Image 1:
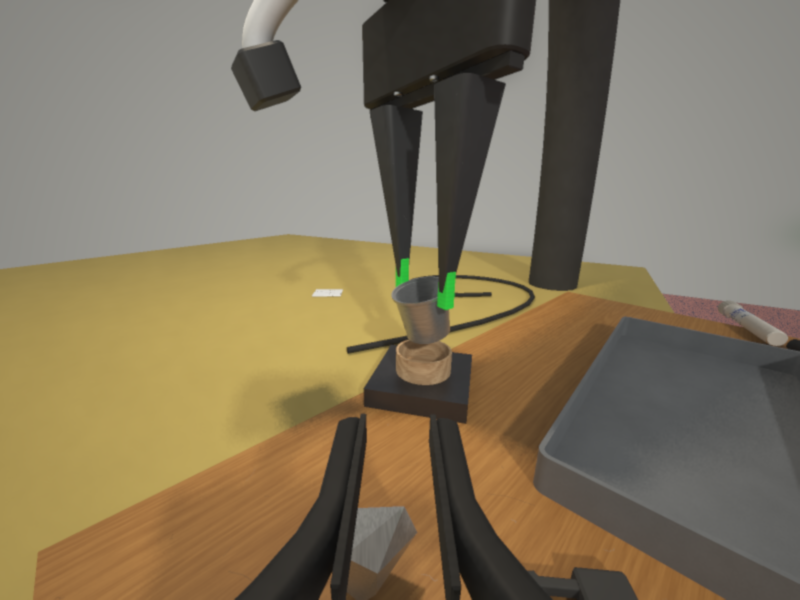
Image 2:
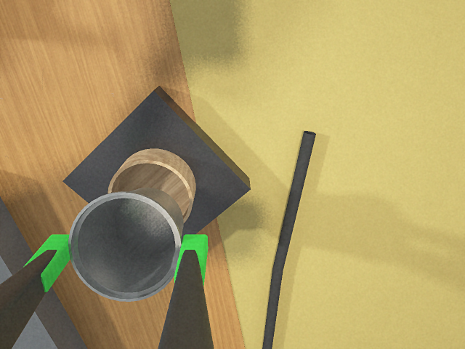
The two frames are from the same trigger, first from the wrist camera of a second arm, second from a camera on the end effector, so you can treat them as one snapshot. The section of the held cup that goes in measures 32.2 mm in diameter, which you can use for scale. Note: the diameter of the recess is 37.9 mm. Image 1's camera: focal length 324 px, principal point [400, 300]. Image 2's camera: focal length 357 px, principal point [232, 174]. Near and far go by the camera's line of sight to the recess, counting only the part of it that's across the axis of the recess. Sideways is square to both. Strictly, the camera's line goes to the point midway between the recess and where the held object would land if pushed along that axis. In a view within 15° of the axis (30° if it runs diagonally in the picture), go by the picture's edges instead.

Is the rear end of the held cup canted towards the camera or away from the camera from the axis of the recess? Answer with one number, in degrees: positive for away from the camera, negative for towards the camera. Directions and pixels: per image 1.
-10
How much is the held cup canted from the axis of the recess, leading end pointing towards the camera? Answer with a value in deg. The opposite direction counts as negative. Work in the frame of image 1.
-10
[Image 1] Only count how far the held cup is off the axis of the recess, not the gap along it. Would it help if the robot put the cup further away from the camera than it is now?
No
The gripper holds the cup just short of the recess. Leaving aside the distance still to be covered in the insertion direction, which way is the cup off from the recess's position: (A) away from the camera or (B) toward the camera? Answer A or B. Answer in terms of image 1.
A
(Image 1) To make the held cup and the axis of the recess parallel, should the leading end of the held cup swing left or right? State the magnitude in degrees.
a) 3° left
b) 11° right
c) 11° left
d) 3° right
c
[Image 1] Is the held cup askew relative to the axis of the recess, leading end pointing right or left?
right
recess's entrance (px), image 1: [423, 349]
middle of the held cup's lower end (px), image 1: [428, 331]
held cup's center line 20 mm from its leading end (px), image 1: [423, 307]
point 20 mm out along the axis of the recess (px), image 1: [424, 324]
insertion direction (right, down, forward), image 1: [-0.01, 0.95, 0.31]
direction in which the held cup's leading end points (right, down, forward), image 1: [0.20, 0.87, 0.44]
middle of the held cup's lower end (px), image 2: [148, 222]
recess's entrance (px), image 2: [150, 199]
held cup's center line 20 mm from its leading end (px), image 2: [136, 235]
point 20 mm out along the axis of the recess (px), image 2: [140, 220]
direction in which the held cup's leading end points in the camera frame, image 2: [0.01, -0.13, 0.99]
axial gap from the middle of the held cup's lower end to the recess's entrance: 13 mm
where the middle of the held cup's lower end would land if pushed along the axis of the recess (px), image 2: [154, 208]
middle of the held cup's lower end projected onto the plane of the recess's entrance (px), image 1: [427, 347]
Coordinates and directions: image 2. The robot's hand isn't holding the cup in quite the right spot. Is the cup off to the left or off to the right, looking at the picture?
It's off to the right.
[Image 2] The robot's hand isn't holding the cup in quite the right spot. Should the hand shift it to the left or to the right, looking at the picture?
It should shift it to the left.
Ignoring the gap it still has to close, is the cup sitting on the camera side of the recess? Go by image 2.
No
